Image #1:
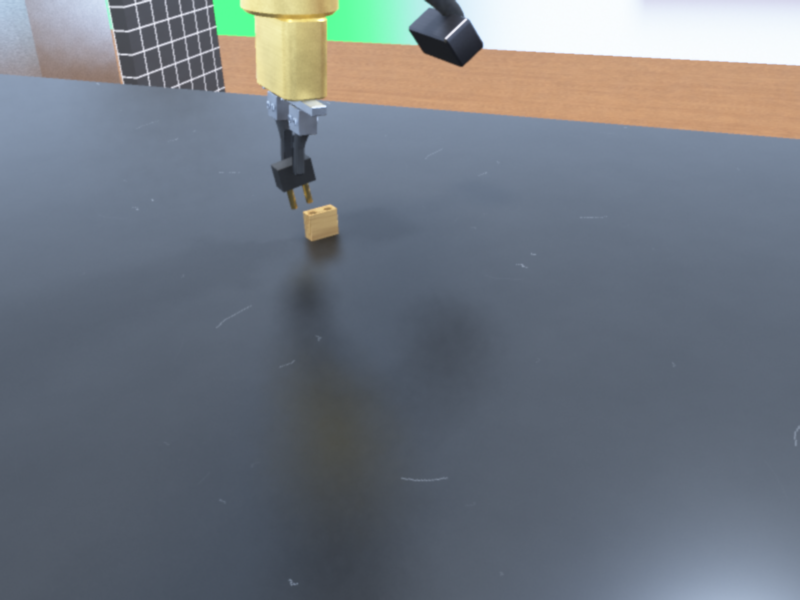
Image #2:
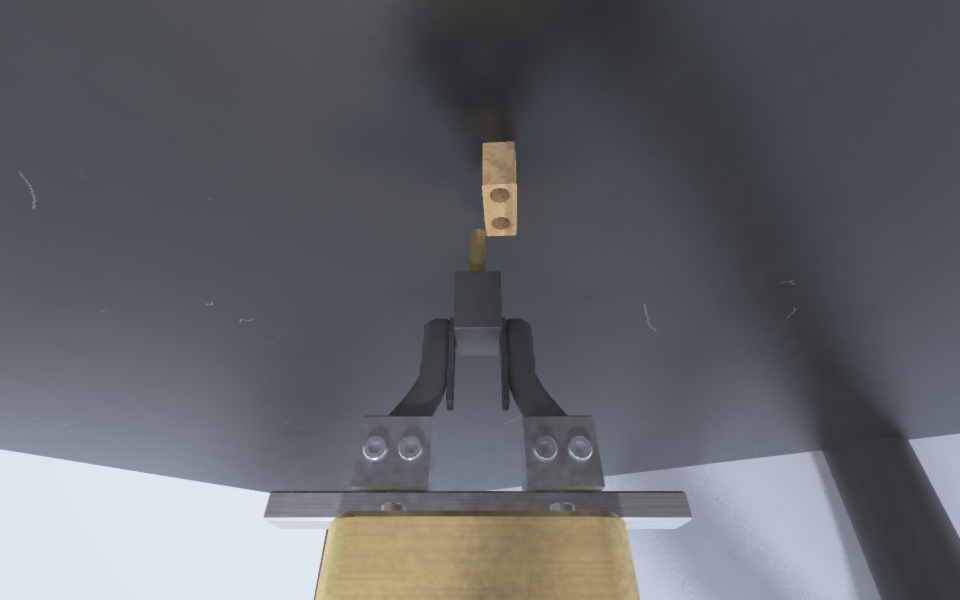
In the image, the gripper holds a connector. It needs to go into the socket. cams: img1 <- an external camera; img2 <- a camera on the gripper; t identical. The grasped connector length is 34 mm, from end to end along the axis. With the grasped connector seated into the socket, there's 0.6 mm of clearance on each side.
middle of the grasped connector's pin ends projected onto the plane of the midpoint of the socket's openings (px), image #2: [477, 233]
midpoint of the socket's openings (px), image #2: [500, 211]
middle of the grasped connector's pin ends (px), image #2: [477, 243]
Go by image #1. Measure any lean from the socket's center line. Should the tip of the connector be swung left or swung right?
It should be swung left.
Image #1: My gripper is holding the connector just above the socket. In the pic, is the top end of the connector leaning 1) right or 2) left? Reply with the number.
2
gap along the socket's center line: 4.0 mm
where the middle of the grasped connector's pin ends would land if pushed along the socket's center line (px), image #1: [302, 210]
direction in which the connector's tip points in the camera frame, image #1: [0.17, 0.82, 0.54]
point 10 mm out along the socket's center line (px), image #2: [500, 236]
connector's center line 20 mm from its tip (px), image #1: [295, 179]
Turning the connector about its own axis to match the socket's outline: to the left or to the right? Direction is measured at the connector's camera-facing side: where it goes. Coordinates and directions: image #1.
right
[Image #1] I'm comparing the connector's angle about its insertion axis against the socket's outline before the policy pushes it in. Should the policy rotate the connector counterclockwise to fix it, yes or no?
Yes.
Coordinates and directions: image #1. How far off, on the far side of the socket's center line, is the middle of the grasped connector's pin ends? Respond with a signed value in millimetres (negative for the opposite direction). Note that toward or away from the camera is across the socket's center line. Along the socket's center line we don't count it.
2.9
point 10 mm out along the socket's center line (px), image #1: [318, 196]
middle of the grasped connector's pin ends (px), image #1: [302, 205]
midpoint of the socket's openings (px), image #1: [319, 210]
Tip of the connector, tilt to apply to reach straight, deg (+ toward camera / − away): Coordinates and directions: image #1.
4°
